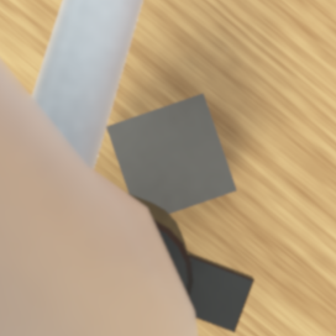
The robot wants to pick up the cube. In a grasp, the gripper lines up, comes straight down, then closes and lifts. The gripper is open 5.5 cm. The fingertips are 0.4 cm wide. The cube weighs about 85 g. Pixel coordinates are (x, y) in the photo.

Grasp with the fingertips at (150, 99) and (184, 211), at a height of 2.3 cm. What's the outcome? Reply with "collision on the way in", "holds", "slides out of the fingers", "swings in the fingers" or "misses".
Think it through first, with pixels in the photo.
Way in: clear.
The fingers overlap it by 2.3 cm from their tips.
Width at the pads: 4.5 cm
Once gripped, the pads press on it head-on.
Weight: about 85 g
Center of mass: (170, 157), 0.2 cm horizontally from the middle of where it's gripped
The pads can hold that.
Answer: holds
